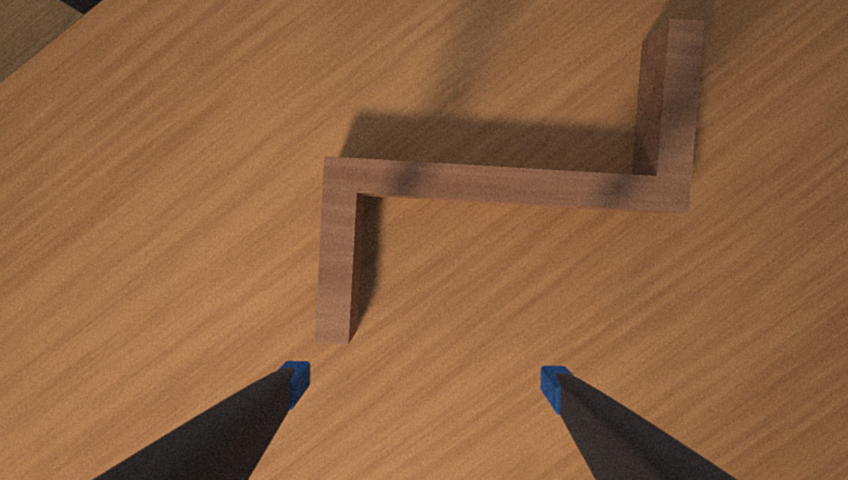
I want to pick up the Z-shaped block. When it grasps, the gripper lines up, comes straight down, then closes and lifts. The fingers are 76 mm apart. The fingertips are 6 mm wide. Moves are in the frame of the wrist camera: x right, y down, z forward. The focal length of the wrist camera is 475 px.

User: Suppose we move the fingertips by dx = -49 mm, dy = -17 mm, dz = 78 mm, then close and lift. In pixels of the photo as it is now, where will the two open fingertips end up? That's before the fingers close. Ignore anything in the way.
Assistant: [249, 295] and [402, 297]

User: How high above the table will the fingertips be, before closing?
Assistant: 12 mm

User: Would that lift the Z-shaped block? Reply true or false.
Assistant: true
